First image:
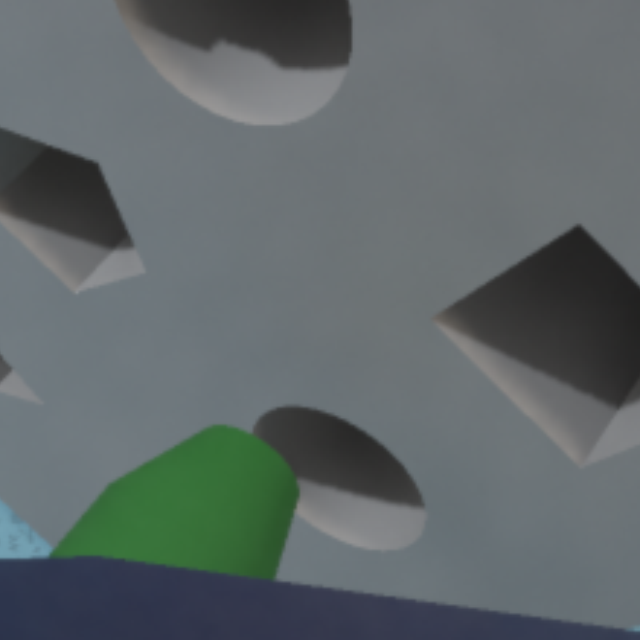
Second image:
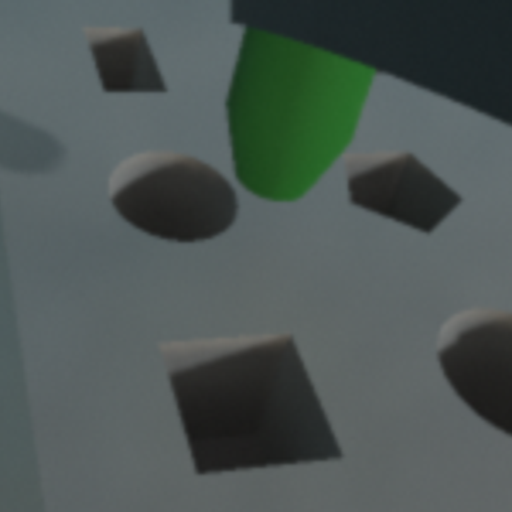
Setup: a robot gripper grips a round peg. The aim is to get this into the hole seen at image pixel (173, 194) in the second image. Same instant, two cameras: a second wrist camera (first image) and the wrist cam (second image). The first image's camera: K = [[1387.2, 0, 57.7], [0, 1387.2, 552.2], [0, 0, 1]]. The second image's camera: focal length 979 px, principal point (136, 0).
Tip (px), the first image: (247, 469)
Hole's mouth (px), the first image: (335, 480)
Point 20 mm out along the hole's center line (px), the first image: (250, 594)
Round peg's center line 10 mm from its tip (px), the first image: (198, 531)
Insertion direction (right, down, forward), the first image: [0.59, -0.71, 0.39]
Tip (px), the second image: (271, 175)
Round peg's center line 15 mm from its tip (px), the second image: (292, 107)
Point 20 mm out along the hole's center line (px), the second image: (193, 110)
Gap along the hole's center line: 15 mm
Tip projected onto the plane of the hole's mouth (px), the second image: (253, 237)
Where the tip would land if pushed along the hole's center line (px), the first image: (316, 382)
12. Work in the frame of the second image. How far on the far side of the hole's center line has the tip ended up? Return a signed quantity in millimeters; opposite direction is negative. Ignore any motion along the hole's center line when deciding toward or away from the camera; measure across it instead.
-5
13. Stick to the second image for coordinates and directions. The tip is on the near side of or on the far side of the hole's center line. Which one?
Near side
